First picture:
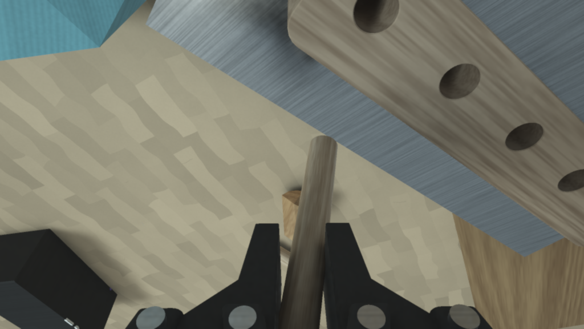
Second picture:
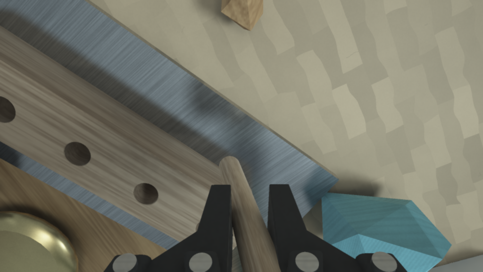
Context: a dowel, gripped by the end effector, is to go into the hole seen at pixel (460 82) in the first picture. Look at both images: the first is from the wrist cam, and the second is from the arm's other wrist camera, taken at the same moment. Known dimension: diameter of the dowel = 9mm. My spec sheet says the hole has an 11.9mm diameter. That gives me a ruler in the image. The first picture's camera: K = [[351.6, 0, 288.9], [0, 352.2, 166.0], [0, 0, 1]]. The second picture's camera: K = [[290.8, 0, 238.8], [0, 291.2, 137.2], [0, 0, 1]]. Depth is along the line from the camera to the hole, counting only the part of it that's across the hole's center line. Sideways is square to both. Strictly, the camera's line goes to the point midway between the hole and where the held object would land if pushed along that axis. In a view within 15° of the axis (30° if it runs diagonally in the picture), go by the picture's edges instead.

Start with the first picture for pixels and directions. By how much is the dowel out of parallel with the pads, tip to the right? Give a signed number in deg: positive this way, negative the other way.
9
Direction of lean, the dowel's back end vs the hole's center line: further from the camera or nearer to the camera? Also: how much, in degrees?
0°
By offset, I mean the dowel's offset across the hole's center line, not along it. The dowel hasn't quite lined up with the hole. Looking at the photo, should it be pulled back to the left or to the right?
It should be pulled back to the right.
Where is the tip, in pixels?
[323, 145]
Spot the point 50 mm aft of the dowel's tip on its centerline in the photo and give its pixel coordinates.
[302, 295]
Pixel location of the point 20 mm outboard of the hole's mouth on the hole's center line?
[487, 120]
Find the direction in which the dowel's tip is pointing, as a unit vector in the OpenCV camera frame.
[0.16, -0.72, 0.68]
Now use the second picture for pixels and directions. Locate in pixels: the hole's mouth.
[145, 194]
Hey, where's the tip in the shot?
[229, 165]
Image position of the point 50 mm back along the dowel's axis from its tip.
[251, 234]
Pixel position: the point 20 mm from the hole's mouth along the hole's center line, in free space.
[130, 220]
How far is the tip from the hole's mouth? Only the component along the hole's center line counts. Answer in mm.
7.1 mm
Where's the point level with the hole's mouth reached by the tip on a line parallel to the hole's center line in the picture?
[230, 158]
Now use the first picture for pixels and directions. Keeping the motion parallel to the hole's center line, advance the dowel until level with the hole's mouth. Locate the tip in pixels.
[322, 132]
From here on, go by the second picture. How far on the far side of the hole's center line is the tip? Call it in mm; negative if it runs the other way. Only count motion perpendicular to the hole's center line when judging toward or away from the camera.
-32.2
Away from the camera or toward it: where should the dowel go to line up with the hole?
Away from it
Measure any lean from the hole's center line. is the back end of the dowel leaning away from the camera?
no
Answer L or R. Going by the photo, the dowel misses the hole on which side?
R
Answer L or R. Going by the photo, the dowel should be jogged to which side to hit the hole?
L
